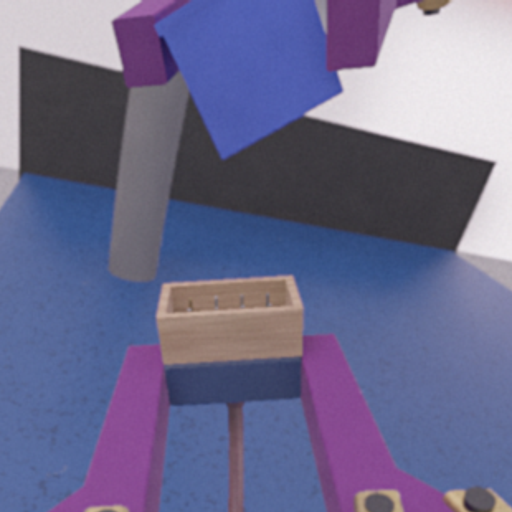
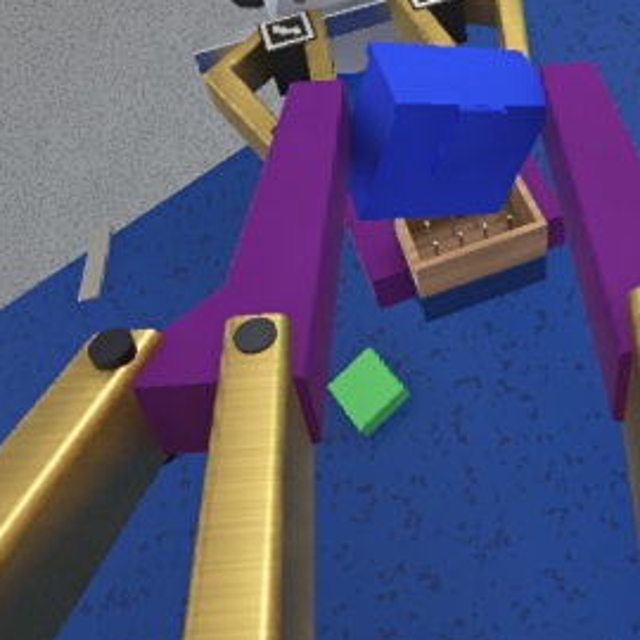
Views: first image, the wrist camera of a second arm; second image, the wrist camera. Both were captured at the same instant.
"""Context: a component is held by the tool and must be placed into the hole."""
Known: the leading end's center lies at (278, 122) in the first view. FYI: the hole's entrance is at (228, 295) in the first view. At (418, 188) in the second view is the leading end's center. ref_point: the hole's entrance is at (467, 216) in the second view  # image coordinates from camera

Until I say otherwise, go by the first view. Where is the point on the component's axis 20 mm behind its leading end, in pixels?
(236, 20)
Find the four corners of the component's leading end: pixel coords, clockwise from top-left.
(222, 148), (331, 87), (345, 92), (222, 159)
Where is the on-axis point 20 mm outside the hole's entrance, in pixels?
(223, 204)
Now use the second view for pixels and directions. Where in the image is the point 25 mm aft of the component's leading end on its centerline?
(462, 79)
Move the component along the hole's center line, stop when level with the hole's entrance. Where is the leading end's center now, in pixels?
(435, 284)
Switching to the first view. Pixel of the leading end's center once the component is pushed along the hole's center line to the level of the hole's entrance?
(279, 269)
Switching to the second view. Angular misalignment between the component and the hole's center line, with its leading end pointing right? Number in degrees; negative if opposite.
-23.1
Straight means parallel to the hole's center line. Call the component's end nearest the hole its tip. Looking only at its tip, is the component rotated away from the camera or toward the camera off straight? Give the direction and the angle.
Toward the camera, 5.6°
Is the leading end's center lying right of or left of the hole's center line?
Left
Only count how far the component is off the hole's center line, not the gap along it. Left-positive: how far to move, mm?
-9.1 mm
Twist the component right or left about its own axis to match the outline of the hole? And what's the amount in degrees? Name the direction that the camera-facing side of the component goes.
0.0 degrees
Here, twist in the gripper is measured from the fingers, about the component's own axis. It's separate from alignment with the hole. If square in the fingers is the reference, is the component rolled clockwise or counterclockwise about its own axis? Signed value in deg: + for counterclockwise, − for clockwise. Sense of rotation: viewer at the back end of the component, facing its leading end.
17.9
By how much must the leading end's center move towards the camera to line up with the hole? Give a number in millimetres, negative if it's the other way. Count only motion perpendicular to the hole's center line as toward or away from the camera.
-16.9
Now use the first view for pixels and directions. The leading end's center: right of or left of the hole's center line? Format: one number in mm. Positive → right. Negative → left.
12.1
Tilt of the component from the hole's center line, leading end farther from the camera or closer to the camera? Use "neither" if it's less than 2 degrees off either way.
neither
